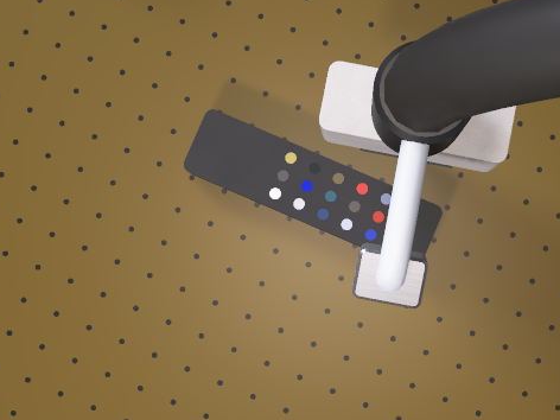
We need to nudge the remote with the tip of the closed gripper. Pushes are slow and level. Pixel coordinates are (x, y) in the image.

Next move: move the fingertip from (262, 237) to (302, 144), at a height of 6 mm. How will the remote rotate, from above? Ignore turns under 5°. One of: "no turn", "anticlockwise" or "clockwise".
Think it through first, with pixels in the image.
In the image, it goes mostly up.
The center of mass is at (313, 189).
The push's line passes left of the center of mass.
Pushing up, left of the center of mass, turns it clockwise.
Answer: clockwise
